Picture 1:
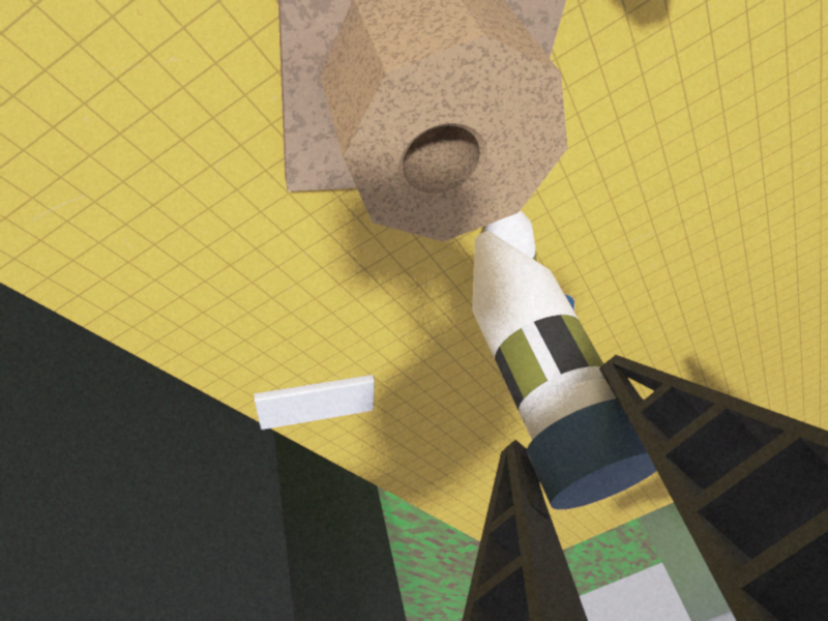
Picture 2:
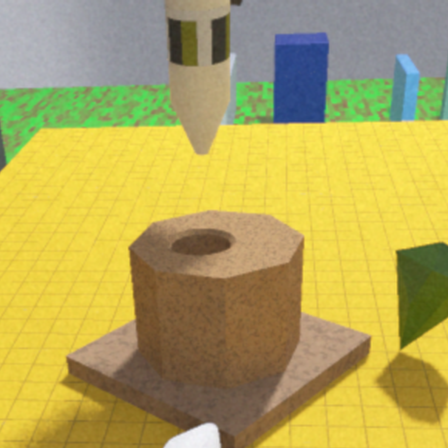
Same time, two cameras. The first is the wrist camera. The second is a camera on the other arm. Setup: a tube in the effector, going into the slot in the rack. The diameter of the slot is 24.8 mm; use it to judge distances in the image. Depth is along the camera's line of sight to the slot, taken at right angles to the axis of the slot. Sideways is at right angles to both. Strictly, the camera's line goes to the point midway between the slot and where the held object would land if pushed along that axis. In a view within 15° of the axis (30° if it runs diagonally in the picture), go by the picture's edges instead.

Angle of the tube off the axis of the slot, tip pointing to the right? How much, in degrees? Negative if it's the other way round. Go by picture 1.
-1.7
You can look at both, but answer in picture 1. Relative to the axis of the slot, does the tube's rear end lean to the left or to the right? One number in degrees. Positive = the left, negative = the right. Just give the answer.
-1.7
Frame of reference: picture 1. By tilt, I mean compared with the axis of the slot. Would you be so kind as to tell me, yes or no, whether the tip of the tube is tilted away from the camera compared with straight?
No
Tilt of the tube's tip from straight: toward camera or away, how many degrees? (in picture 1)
Toward, 7.0°
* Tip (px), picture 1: (484,238)
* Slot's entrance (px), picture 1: (443,164)
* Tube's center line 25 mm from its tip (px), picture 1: (521,311)
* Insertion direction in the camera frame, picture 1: [-0.24, -0.73, 0.64]
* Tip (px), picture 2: (201,152)
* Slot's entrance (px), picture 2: (200,241)
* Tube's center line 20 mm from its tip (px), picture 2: (200,98)
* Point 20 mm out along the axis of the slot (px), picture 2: (199,193)
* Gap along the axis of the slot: 36 mm
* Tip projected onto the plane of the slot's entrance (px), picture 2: (205,241)
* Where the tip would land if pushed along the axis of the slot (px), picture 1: (448,161)
